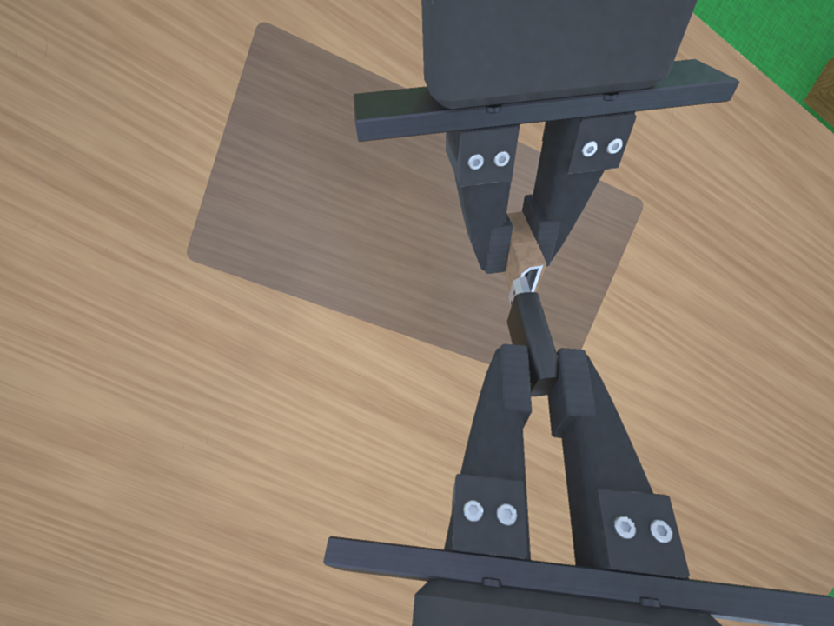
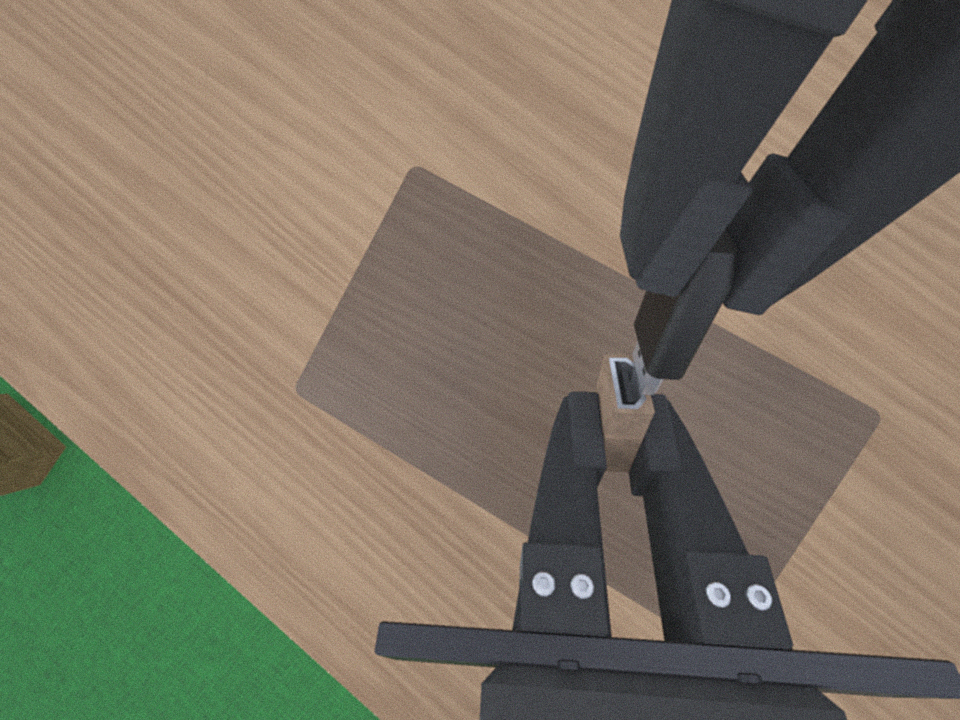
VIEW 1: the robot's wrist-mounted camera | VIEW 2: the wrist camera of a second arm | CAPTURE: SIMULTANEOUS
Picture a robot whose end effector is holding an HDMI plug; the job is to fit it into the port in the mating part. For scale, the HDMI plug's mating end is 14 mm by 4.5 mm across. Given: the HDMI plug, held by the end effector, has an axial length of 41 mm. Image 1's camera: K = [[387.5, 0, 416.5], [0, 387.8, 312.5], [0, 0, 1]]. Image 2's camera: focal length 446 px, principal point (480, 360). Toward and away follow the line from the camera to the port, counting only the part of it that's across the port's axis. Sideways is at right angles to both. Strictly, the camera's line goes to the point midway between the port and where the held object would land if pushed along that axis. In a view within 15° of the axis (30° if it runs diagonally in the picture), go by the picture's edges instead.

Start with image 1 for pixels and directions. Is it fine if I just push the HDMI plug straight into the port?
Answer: Not yet. Swing the HDMI plug's back end 4° right, pivoting on its tip. Shift the HDMI plug 5.0 mm right. Then guide it straight in.
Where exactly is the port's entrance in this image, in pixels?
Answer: (528, 281)
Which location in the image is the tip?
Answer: (516, 288)
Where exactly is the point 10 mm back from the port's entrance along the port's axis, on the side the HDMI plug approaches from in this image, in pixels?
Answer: (536, 302)
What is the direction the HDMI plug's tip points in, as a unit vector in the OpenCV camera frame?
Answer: [-0.07, -0.83, 0.56]
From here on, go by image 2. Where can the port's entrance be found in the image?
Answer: (627, 382)
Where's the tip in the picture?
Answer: (645, 374)
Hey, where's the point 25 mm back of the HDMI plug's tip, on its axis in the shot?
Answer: (680, 296)
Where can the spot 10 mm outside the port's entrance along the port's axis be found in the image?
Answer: (636, 355)
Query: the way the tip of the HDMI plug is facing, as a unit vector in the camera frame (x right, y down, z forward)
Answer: [-0.03, 0.70, 0.71]
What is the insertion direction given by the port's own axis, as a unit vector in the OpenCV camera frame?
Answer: [0.03, 0.67, 0.74]
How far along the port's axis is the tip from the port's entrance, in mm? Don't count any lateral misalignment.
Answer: 0.8 mm
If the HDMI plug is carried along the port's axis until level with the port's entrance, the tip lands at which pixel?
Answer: (644, 376)
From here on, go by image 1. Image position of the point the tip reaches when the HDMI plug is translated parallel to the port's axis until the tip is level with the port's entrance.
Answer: (515, 286)
